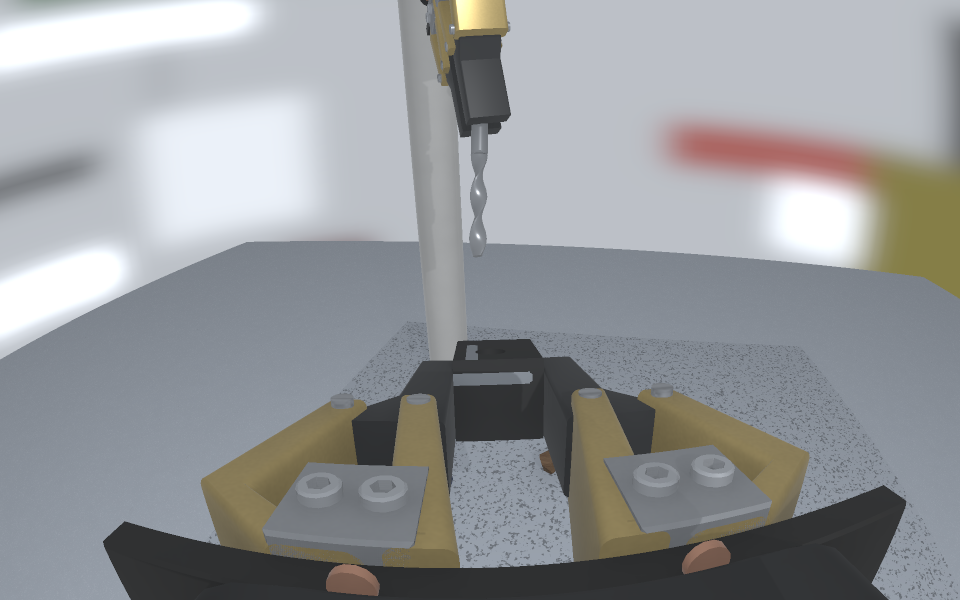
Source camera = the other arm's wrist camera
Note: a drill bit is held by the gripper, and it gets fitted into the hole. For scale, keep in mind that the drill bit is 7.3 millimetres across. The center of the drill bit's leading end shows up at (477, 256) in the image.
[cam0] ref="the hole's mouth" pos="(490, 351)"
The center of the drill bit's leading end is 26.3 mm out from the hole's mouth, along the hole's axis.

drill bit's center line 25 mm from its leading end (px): (478, 197)
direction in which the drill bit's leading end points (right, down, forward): [-0.01, 1.00, -0.03]
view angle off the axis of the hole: 79 deg
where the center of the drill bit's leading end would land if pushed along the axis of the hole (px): (479, 319)

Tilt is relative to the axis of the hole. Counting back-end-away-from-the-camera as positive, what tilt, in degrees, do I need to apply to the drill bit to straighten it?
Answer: -7 degrees

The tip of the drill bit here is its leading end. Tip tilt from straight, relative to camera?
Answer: 7° toward the camera.

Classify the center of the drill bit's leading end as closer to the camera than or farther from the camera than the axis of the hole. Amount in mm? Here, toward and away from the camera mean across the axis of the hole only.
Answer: 67.3 mm farther

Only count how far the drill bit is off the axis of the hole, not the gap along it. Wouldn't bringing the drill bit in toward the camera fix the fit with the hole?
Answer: Yes

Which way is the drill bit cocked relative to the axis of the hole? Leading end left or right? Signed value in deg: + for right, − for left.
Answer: -2

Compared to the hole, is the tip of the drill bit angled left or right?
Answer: Left.
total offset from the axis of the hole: 67.4 mm
